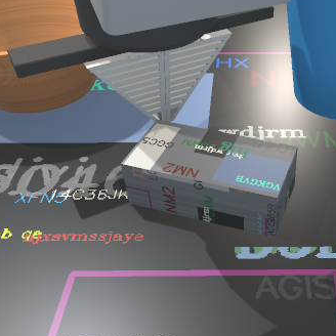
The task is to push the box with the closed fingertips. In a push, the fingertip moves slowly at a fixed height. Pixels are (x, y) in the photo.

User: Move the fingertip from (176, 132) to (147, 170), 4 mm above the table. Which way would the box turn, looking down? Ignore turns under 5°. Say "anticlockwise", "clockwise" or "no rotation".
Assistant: anticlockwise
